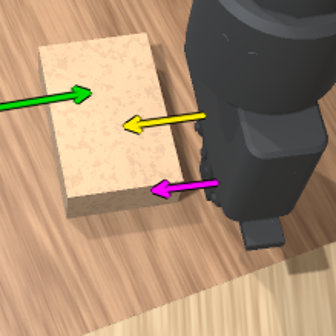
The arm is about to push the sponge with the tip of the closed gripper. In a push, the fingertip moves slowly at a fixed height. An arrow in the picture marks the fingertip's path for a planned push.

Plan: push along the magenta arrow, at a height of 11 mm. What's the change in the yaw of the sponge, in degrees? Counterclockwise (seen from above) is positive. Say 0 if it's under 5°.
-15
